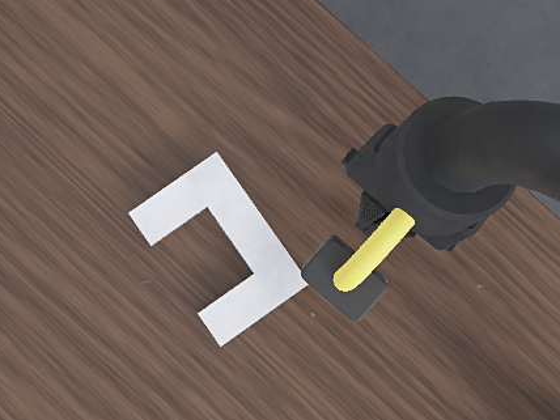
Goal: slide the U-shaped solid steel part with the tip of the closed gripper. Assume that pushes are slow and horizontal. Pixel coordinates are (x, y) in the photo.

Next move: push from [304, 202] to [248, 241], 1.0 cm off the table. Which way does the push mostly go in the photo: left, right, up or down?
left

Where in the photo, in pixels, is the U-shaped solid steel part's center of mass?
[226, 243]

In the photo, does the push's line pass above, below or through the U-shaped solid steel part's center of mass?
Below it

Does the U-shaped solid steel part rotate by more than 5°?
Yes.
